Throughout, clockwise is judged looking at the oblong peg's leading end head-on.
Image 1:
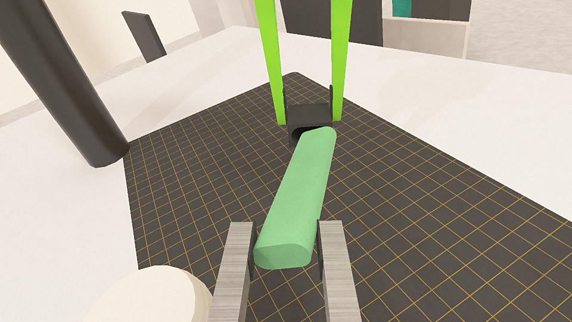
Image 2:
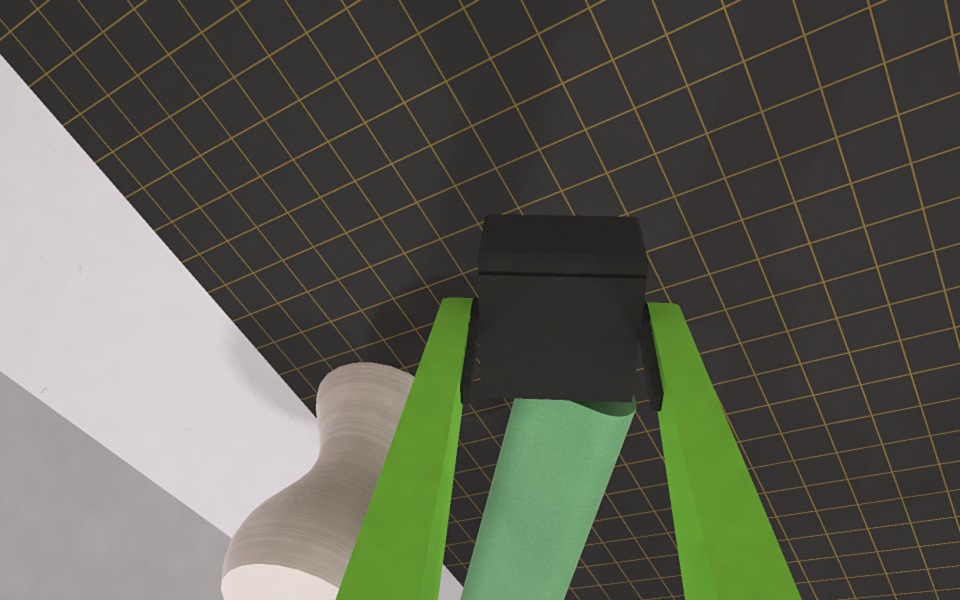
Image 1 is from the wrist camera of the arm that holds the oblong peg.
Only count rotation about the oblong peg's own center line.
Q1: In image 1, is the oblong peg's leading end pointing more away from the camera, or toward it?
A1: away

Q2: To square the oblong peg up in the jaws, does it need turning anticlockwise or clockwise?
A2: anticlockwise

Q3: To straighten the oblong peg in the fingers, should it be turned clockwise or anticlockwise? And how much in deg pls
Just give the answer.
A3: anticlockwise, 20.4°
